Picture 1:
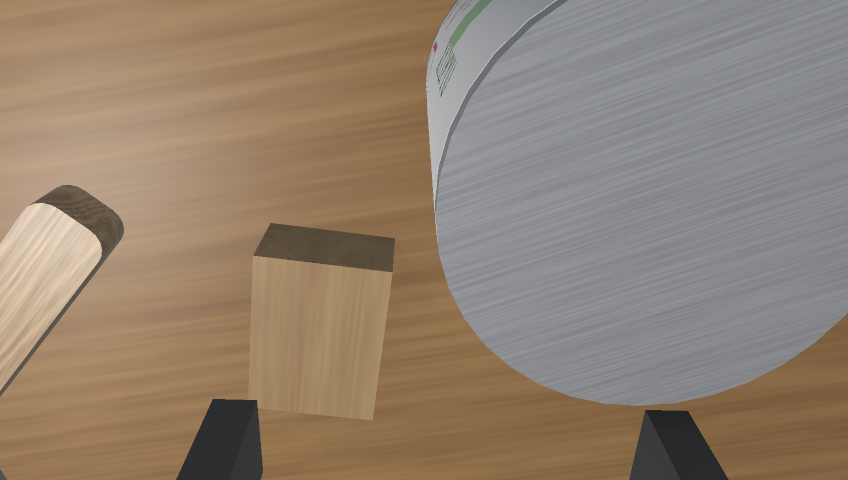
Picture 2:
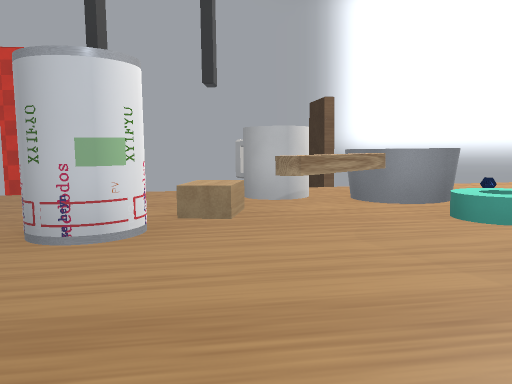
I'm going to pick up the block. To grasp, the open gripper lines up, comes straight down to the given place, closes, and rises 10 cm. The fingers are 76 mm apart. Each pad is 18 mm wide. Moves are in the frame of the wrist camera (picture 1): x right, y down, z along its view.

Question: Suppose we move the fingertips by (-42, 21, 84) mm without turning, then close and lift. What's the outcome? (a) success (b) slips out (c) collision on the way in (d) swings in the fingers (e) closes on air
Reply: e

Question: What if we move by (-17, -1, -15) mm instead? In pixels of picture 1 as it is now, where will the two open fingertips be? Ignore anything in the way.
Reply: (144, 455) and (568, 464)

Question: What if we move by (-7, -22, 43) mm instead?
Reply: (275, 303) and (555, 311)

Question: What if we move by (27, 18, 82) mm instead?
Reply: (406, 411) and (632, 417)

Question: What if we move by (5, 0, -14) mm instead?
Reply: (271, 457) and (691, 466)
